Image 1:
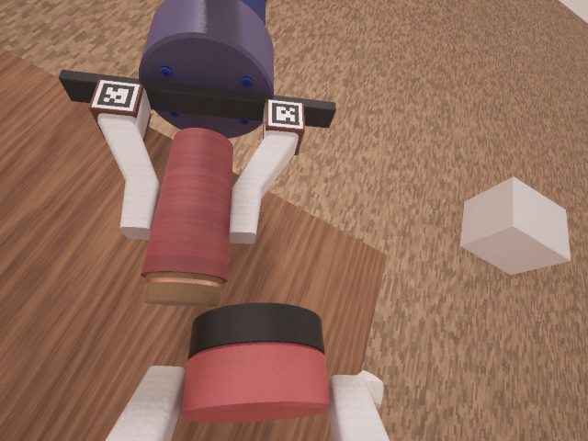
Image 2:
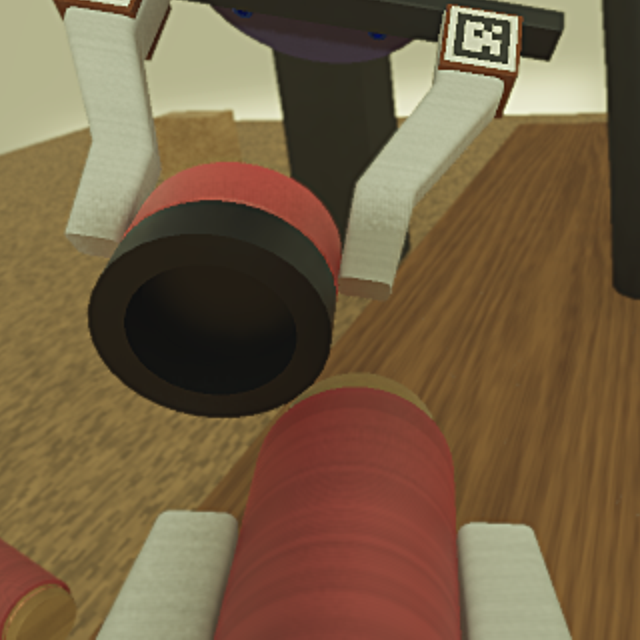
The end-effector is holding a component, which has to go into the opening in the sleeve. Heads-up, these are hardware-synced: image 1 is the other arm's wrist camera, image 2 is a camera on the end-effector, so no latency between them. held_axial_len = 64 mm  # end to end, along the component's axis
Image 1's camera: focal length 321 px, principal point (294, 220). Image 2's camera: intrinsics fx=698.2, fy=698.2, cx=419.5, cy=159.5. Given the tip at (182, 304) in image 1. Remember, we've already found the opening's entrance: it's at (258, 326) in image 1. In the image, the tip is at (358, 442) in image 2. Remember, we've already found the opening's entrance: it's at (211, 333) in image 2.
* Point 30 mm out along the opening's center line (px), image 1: (259, 244)
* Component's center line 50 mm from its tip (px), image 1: (199, 174)
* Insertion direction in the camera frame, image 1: [0.06, 0.81, -0.58]
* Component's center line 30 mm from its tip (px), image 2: (344, 591)
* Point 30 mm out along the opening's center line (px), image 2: (156, 495)
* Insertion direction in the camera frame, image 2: [-0.03, -0.47, 0.88]
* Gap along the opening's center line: 1.12 cm
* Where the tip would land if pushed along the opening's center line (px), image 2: (361, 389)
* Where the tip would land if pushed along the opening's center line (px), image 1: (177, 337)

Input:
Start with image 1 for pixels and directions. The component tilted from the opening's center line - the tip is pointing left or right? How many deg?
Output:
Left, 1.0°

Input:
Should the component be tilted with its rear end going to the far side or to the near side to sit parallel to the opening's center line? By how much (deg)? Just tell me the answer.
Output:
Far side, 16.9°

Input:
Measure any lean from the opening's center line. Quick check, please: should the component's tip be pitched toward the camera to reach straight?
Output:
Yes

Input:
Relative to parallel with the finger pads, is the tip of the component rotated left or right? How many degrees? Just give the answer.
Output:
Left, 1.8°

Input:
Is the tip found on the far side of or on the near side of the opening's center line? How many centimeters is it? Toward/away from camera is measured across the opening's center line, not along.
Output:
Far side, 1.21 cm

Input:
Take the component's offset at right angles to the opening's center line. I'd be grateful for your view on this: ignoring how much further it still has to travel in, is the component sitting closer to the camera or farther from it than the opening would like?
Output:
farther

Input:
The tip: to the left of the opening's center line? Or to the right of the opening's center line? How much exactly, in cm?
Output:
Left, 2.50 cm

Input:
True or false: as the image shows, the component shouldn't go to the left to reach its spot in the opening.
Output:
True

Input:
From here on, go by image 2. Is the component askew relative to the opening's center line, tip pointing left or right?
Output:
Right

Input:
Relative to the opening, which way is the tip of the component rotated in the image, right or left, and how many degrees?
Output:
Right, 3.7 degrees
